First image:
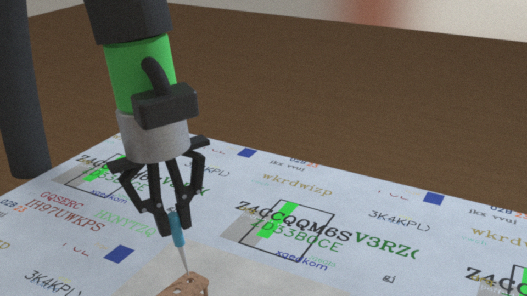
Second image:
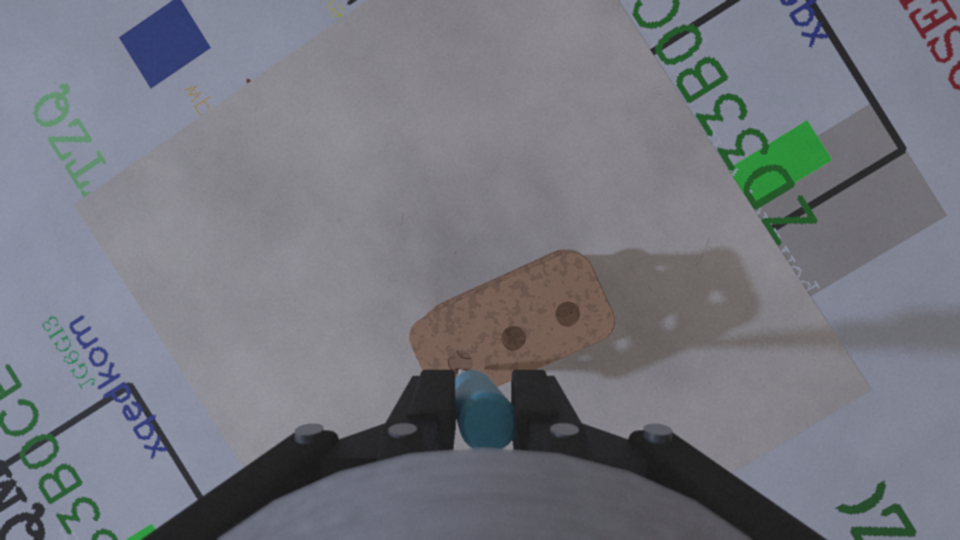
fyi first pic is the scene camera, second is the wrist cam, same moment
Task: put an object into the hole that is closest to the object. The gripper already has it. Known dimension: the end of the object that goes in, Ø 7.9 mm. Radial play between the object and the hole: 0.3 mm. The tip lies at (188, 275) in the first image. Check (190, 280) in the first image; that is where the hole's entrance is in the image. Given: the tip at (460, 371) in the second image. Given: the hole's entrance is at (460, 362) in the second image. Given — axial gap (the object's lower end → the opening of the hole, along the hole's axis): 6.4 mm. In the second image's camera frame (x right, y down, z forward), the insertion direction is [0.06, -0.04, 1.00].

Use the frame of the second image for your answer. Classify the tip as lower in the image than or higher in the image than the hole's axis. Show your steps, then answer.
Tip at (460, 371), hole at (460, 362)
Gap along the axis ≈ 6.4 mm
Pushed straight in, it lands at (462, 367)
Its miss has a component of 5.2 px down in the image
Scale that way ≈ 2.86 px/mm
Offset = 5.2 / 2.86 = 1.8 mm
Final answer: lower
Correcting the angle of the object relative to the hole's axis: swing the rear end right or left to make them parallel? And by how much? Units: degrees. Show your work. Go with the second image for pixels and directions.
Tip at (460, 371)
50 mm back along its center line: (472, 392)
If it were straight, that would be at (441, 413)
The difference has a component of 30.3 px right
At about 3.89 px/mm, that's 30.3 / 3.89 = 7.8 mm
Its rear end leans asin(7.8 / 50) = 9° that way, so its tip points left
Final answer: left, 9°
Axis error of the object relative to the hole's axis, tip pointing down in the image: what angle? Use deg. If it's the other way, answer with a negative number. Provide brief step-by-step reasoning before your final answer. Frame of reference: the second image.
Tip at (460, 371)
50 mm back along its center line: (472, 392)
If it were straight, that would be at (441, 413)
The difference has a component of 19.9 px up in the image
At about 3.87 px/mm, that's 19.9 / 3.87 = 5.1 mm
Its rear end leans asin(5.1 / 50) = 6° that way, so its tip points down in the image
Final answer: 6
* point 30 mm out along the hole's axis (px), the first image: (188, 258)
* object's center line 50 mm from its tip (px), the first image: (179, 243)
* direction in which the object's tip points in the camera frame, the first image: [0.10, 0.80, 0.59]
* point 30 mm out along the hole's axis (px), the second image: (450, 382)
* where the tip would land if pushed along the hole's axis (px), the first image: (188, 279)
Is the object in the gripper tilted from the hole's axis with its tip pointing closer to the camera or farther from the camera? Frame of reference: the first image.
farther
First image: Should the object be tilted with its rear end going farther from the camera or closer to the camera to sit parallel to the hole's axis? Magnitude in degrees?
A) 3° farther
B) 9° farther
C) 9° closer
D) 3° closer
B
